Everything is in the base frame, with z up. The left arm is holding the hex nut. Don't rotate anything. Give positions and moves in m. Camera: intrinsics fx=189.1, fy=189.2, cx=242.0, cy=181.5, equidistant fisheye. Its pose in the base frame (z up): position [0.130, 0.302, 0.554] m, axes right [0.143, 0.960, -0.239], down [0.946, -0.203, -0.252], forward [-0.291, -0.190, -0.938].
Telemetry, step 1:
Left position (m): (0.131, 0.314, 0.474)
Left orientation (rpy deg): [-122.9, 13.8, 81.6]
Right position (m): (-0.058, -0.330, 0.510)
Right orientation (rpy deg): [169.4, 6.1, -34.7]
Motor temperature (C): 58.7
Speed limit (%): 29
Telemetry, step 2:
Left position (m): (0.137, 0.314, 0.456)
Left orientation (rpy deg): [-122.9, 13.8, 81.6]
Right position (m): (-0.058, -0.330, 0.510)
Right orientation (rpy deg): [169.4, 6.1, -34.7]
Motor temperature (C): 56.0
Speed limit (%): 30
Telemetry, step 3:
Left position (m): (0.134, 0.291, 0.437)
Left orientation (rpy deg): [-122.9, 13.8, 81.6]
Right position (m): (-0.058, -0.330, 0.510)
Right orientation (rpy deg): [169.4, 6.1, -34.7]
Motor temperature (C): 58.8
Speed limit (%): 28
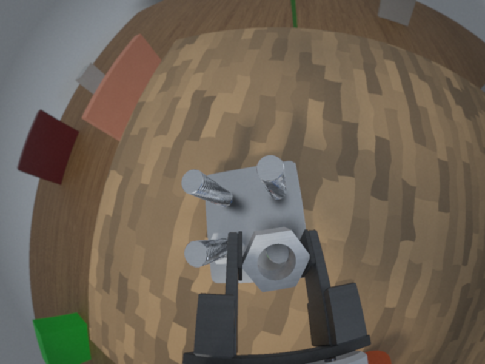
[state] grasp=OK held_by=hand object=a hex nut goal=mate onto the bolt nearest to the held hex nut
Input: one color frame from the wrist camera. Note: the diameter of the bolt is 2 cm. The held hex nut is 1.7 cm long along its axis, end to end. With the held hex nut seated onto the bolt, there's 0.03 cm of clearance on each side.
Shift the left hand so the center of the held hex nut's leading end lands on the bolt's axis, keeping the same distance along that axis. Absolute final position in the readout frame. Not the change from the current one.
(0.132, 0.296, 0.437)
